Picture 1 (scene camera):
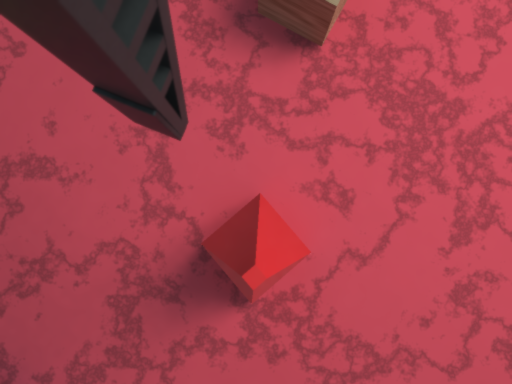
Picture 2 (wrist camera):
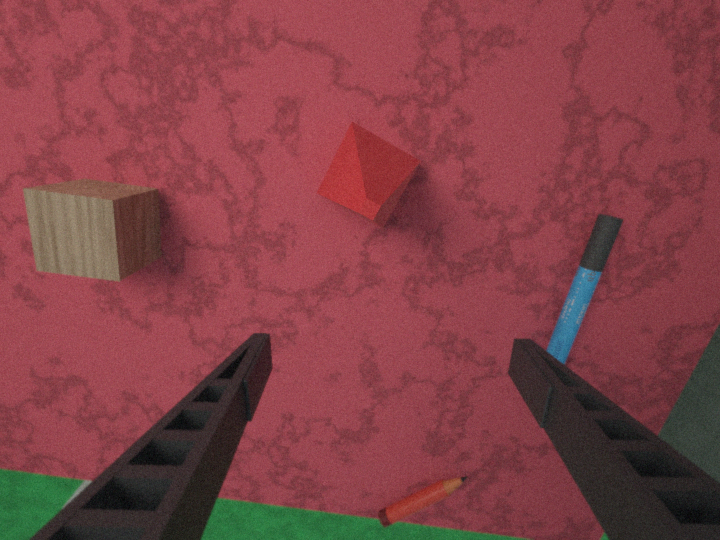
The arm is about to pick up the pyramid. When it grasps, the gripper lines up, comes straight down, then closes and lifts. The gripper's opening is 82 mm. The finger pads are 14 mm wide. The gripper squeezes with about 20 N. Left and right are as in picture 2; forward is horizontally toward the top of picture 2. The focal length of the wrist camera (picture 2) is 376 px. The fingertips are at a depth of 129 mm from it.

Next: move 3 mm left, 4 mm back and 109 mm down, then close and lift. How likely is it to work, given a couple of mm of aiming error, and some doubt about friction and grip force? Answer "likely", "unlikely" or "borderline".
unlikely
